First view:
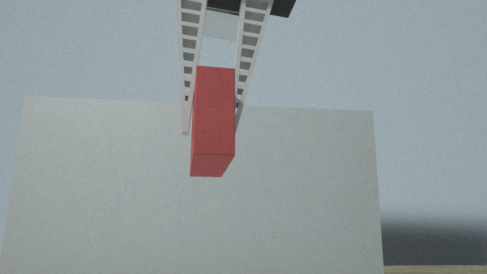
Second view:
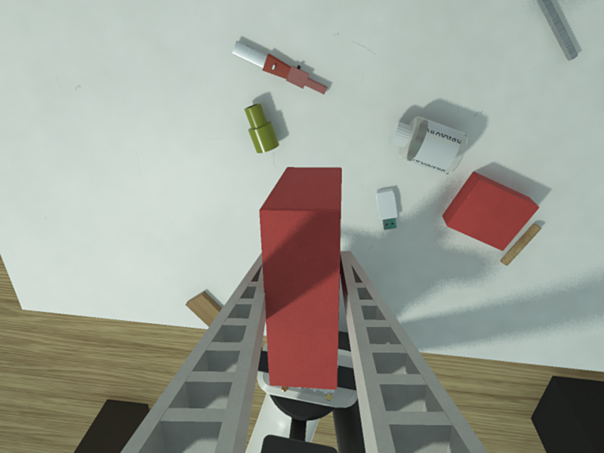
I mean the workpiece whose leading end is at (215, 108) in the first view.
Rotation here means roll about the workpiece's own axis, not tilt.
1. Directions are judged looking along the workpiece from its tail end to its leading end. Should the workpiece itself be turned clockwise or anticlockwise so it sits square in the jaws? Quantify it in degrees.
5° anticlockwise
